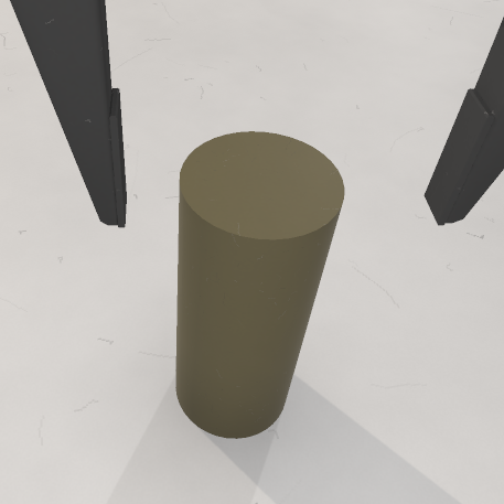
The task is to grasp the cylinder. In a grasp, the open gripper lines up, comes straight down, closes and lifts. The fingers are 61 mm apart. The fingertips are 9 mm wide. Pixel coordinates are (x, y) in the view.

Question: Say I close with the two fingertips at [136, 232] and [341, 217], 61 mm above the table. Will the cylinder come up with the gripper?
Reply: No.
